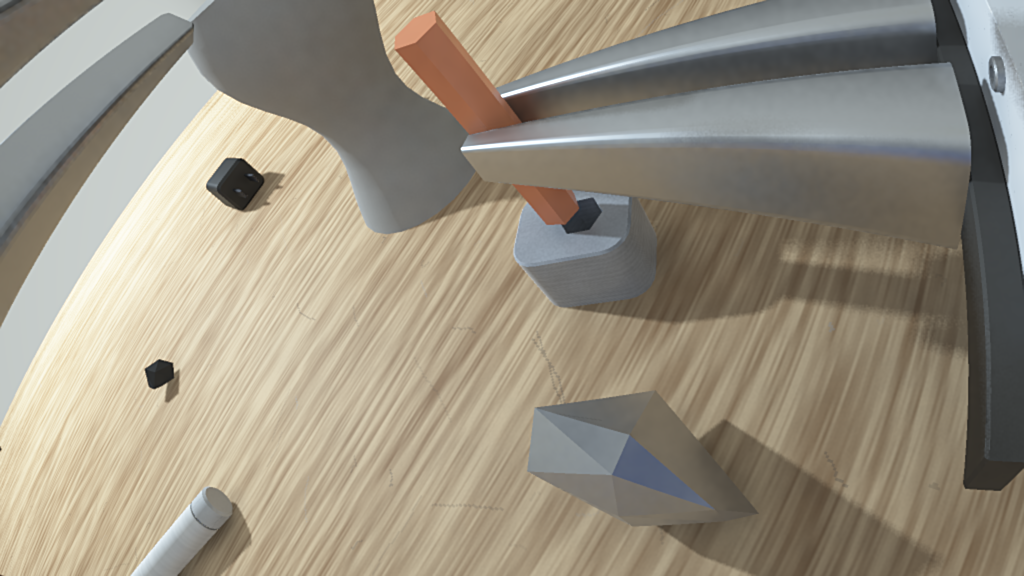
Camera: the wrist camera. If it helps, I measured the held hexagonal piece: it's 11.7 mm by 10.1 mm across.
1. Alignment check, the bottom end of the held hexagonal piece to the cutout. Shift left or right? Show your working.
Bottom at (560, 209), cutout at (580, 215)
Gap along the axis ≈ 4.2 mm
Pushed straight in, it lands at (566, 218)
Its miss has a component of 12.8 px left
Scale that way ≈ 3.59 px/mm
Offset = 12.8 / 3.59 = 3.6 mm
Answer: Right
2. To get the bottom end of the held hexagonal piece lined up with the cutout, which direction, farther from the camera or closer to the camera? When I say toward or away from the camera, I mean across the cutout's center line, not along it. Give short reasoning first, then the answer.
Bottom at (560, 209), cutout at (580, 215)
Gap along the axis ≈ 4.2 mm
Pushed straight in, it lands at (566, 218)
Its miss has a component of 4.9 px farther from the camera
Scale that way ≈ 2.44 px/mm
Offset = 4.9 / 2.44 = 2.0 mm
Answer: Closer
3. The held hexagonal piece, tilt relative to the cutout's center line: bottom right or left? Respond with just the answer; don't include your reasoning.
Right
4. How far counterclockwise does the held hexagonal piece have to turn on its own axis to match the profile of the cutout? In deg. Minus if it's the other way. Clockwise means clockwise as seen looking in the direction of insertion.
+11
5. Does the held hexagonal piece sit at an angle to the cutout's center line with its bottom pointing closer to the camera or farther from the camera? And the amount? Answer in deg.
Farther, 4°
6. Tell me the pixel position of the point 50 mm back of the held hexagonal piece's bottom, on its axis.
(459, 82)
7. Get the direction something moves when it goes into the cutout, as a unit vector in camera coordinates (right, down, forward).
[0.48, 0.53, 0.70]
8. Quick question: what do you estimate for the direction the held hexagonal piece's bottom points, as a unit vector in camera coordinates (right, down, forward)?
[0.50, 0.46, 0.74]
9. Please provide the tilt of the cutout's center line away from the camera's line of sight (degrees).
47°
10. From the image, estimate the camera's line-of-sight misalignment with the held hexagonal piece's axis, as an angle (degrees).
45°
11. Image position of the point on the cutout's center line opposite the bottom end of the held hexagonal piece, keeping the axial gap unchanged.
(574, 206)
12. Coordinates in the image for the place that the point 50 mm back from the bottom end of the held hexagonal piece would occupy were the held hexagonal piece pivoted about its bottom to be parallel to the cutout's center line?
(462, 71)
